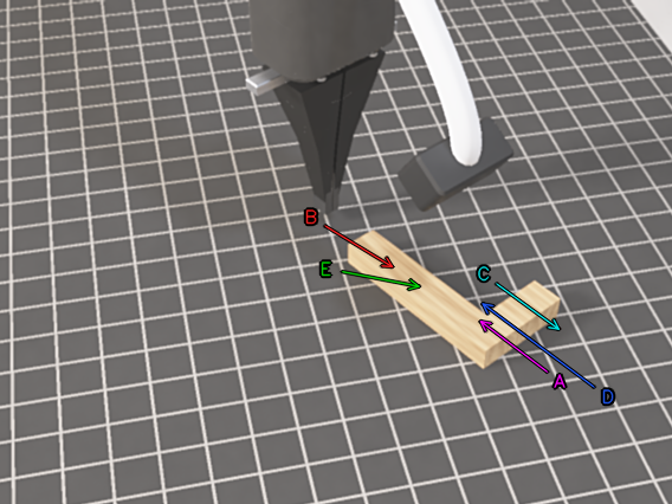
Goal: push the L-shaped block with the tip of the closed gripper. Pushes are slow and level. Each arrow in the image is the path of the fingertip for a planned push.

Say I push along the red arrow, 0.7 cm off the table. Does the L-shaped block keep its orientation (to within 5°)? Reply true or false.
true
